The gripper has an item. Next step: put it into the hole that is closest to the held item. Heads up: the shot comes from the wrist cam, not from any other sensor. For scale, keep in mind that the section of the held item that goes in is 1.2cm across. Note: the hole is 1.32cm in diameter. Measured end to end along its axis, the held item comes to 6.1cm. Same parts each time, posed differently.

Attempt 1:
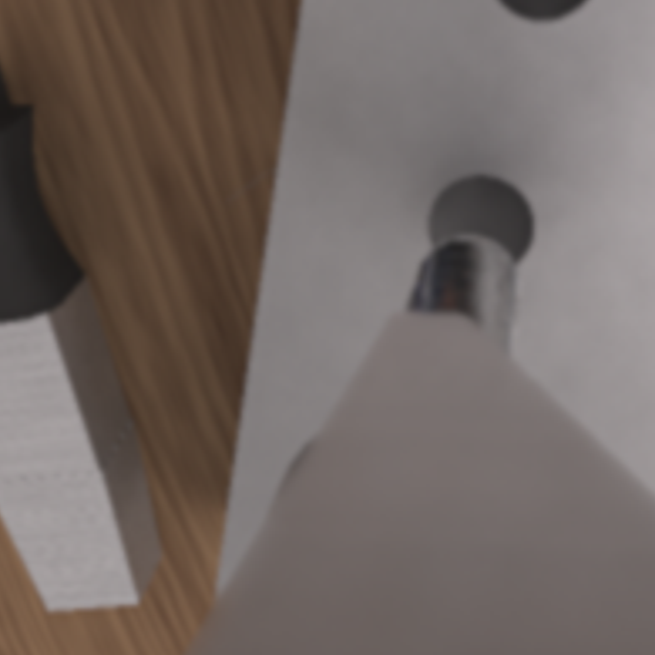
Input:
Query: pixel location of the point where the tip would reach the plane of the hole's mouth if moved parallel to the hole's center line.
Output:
(480, 229)

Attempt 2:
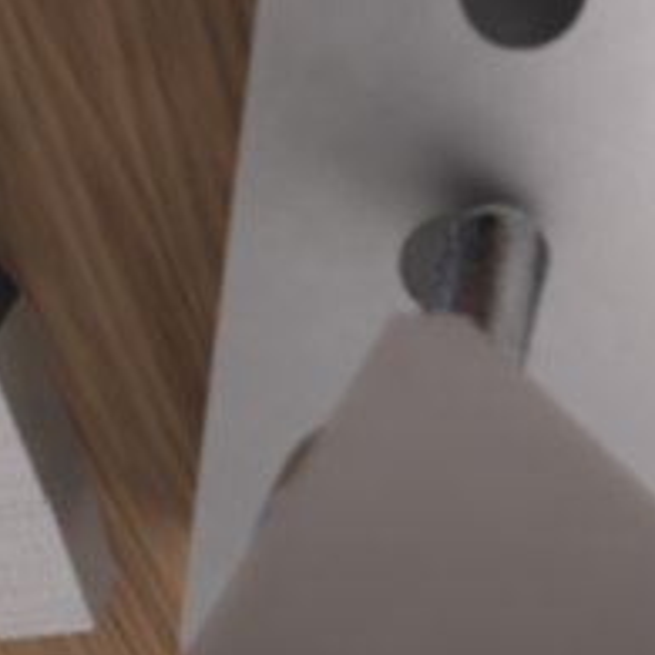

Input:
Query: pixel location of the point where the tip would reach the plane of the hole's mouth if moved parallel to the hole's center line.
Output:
(498, 245)

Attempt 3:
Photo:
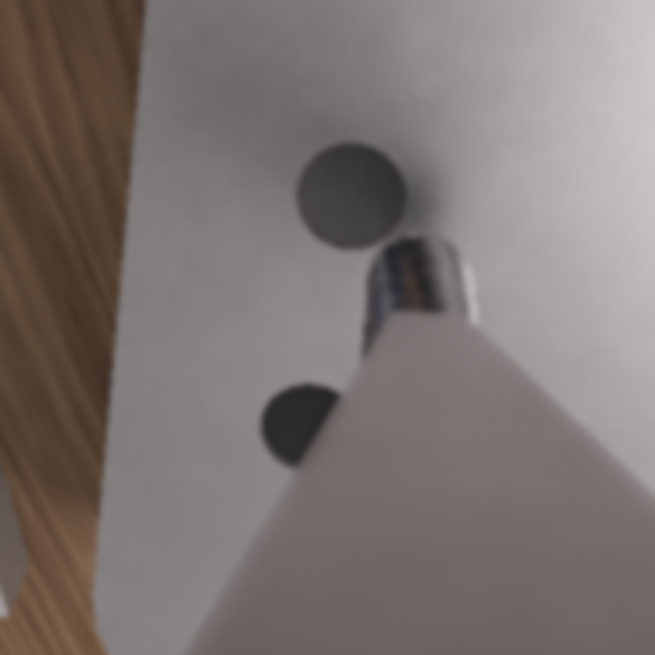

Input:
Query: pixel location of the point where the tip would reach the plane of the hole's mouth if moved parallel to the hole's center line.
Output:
(417, 239)

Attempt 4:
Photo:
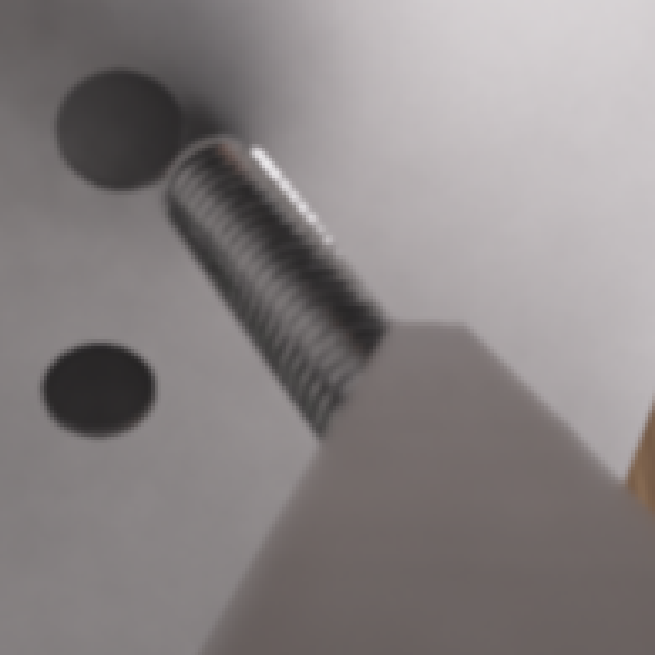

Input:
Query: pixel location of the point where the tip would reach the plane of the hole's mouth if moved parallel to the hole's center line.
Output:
(207, 167)

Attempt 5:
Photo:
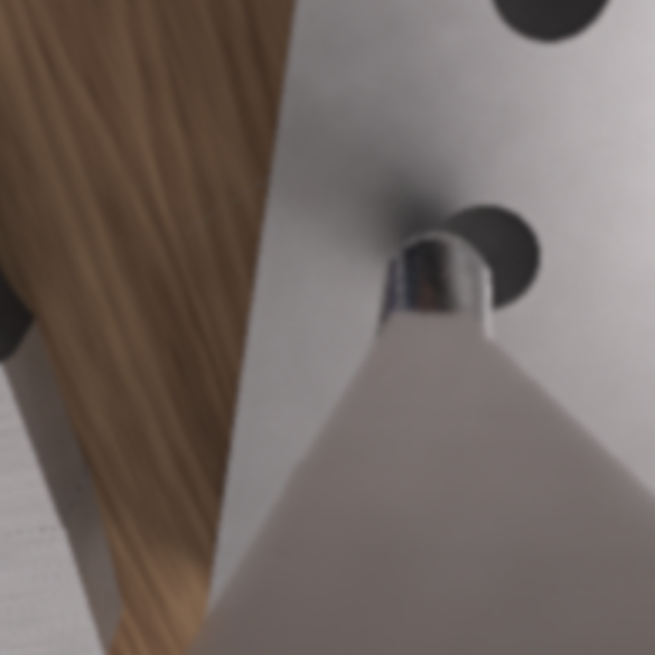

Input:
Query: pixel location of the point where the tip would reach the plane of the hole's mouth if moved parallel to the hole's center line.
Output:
(436, 259)

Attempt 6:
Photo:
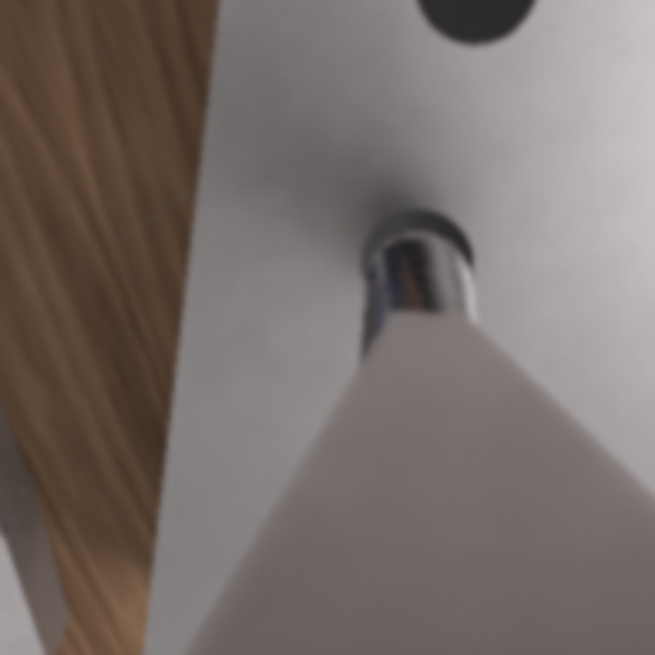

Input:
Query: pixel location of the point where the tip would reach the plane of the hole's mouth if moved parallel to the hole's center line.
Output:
(417, 264)

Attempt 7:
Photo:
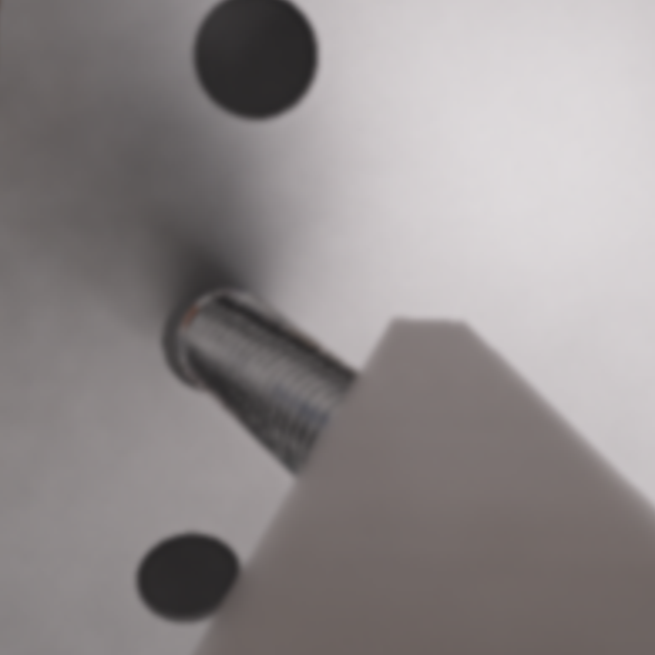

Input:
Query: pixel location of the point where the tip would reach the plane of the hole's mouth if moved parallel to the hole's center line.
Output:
(222, 328)

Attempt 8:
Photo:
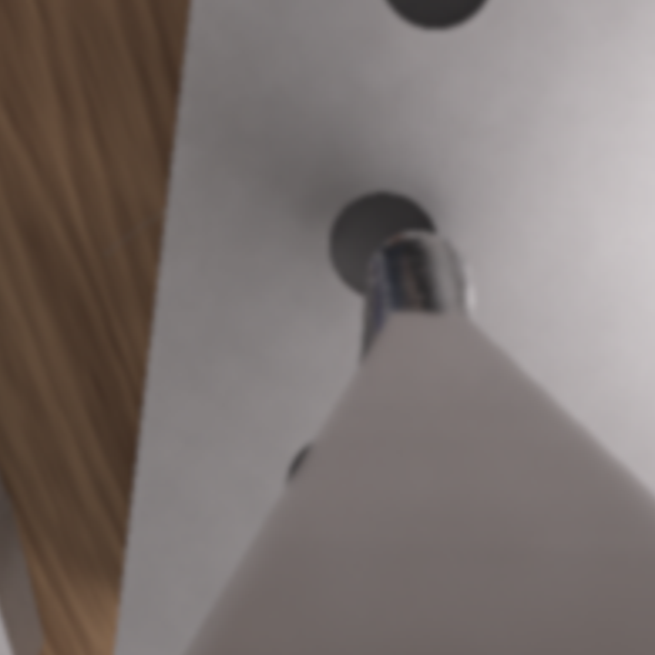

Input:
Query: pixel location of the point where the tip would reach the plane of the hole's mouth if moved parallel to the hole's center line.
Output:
(416, 253)
